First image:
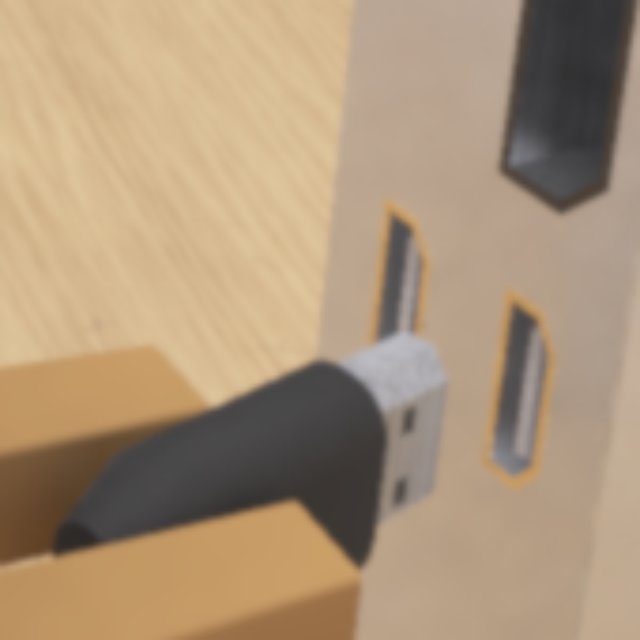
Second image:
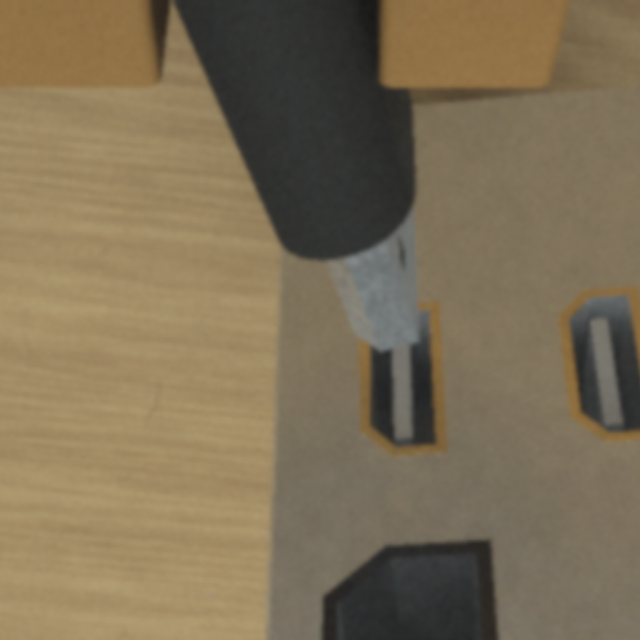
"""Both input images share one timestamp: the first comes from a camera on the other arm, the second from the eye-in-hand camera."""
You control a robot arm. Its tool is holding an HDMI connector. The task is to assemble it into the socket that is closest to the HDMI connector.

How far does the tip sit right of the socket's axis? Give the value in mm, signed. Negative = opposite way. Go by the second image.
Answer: -0.5

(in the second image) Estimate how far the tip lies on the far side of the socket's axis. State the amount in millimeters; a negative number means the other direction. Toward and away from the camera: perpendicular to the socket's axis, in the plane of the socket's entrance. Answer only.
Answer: -0.7

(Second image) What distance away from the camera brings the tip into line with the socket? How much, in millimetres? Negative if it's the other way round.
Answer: 0.7

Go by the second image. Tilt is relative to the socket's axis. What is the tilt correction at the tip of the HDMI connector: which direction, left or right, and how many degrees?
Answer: Left, 12.2°

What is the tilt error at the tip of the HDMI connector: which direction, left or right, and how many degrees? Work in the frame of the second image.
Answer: Right, 12.2°
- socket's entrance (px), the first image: [520, 396]
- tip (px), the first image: [420, 423]
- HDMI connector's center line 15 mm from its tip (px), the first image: [279, 495]
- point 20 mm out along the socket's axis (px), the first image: [305, 461]
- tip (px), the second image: [386, 280]
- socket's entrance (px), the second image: [401, 377]
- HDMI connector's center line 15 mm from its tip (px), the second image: [317, 89]
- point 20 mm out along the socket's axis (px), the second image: [383, 147]
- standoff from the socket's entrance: 10.1 mm
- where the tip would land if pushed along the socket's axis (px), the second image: [395, 384]
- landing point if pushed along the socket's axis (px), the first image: [525, 391]

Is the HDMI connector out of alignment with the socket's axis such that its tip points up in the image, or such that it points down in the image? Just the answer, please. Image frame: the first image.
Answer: up
